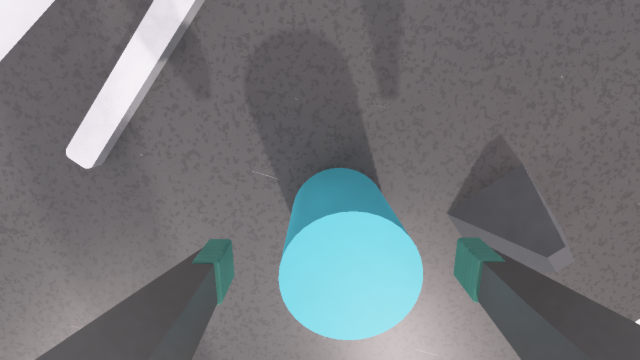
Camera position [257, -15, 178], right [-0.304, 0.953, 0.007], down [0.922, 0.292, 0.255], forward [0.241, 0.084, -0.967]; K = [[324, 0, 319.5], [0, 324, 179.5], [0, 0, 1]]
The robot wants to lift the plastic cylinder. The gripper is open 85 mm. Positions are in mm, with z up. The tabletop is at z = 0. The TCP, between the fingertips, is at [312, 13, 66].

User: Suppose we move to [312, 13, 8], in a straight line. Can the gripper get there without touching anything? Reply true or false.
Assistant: true

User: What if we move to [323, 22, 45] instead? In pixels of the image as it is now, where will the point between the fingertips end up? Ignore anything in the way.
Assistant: [352, 261]

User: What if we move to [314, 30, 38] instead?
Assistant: [372, 242]

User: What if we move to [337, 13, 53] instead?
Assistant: [323, 292]

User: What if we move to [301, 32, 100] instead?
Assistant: [430, 301]

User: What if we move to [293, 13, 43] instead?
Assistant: [353, 196]

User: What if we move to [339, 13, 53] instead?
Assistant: [322, 296]
